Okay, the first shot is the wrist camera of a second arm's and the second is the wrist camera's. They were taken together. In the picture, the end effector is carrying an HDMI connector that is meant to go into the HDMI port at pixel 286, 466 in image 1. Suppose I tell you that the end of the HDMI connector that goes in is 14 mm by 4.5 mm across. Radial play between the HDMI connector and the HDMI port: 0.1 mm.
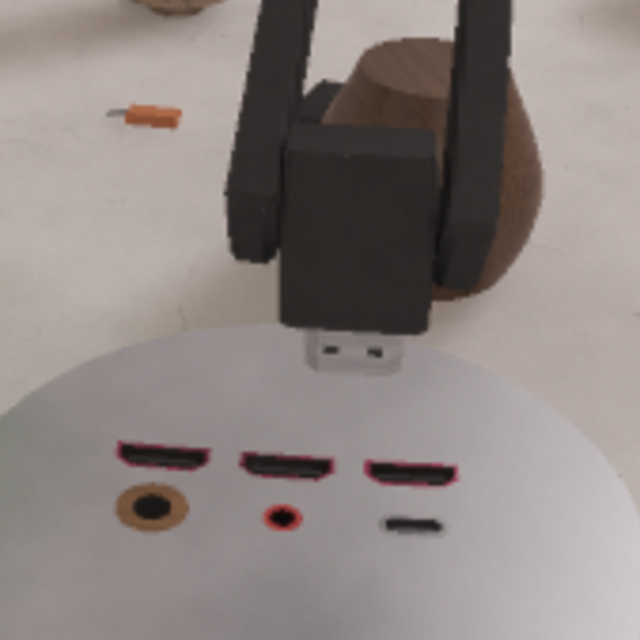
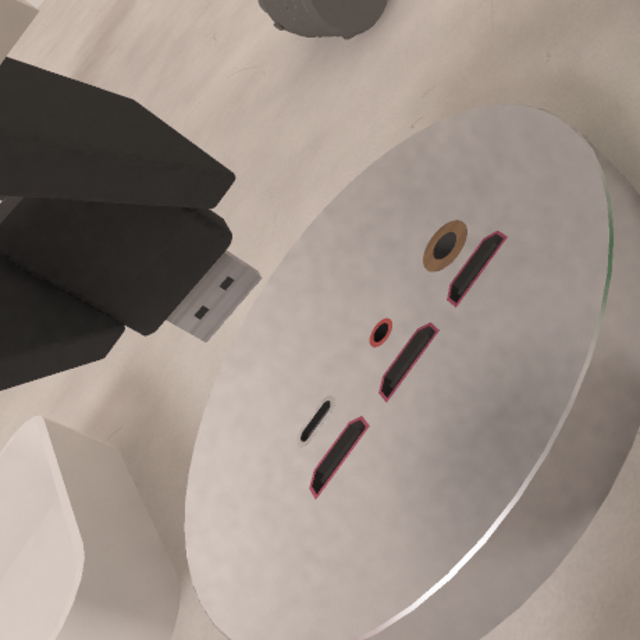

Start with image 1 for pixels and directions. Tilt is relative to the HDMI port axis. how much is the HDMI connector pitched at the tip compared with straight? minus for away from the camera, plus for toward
+2°
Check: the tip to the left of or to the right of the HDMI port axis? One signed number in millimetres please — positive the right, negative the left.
+9
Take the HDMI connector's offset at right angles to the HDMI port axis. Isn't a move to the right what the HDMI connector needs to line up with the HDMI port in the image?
No
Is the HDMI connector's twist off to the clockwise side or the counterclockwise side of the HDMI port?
clockwise
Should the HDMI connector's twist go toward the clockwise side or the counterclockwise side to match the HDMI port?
counterclockwise
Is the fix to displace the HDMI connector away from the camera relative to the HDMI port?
Yes
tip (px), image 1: (352, 366)
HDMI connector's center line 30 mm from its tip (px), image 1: (360, 181)
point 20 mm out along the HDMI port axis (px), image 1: (293, 370)
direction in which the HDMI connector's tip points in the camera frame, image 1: [0.01, 0.92, 0.40]
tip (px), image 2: (232, 304)
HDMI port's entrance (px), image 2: (406, 359)
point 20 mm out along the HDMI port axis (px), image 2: (319, 306)
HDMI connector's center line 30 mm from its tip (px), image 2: (68, 204)
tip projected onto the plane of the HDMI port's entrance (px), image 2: (358, 376)
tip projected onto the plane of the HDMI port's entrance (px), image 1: (338, 509)
